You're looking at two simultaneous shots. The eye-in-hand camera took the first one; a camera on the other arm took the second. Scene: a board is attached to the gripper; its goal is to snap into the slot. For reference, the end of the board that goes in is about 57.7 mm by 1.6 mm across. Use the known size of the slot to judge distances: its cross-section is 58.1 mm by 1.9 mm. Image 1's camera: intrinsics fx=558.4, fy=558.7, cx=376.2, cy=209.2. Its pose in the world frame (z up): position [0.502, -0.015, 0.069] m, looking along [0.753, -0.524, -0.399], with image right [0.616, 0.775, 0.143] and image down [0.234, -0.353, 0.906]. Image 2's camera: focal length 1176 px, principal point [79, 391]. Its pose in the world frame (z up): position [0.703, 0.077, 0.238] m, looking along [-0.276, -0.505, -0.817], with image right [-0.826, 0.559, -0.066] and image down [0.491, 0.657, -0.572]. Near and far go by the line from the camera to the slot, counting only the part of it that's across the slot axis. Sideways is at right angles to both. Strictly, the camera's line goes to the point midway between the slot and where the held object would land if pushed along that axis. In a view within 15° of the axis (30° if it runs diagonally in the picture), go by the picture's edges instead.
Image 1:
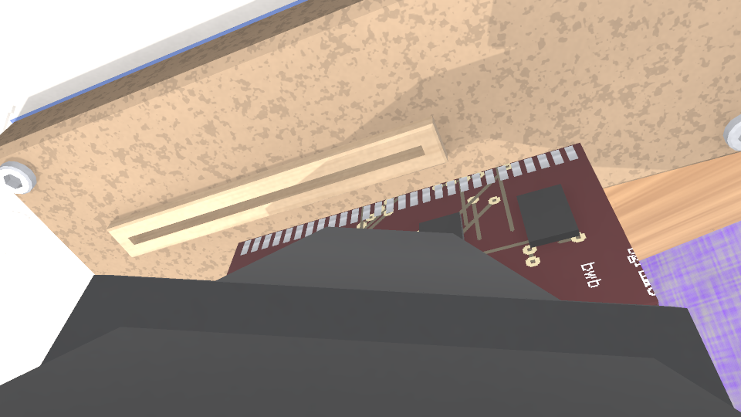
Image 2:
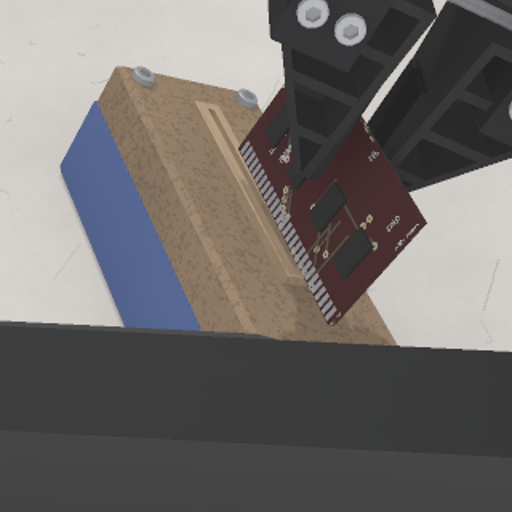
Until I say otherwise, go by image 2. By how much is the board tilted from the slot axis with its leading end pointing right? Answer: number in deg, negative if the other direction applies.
-2.1
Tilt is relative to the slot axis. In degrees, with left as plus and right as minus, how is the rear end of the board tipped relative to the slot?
-2.1°
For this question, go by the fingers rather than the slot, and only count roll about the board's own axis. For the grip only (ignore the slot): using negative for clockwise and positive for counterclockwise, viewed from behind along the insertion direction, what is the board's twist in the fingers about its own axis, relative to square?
23.0°
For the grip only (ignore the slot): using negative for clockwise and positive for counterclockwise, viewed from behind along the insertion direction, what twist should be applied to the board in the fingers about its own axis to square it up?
-23.0°
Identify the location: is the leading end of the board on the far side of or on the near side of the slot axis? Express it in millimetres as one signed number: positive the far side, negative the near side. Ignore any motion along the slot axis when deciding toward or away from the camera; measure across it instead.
-20
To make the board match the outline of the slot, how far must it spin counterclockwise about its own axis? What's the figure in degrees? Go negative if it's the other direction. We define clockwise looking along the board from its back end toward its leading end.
0.7
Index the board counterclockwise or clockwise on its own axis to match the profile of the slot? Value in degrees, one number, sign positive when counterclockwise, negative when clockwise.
0.7
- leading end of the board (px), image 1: [397, 199]
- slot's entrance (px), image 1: [265, 199]
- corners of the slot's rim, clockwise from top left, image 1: [130, 237], [417, 146], [421, 155], [136, 244]
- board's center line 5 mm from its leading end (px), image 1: [396, 218]
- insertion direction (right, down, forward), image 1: [0.05, -0.63, 0.78]
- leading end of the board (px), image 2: [282, 232]
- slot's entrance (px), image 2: [251, 184]
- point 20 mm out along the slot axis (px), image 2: [294, 120]
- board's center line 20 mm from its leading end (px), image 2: [333, 169]
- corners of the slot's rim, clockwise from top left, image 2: [208, 110], [214, 111], [299, 266], [293, 265]
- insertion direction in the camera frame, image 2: [-0.41, 0.63, 0.66]
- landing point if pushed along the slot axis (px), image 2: [272, 247]
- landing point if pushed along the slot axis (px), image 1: [397, 182]
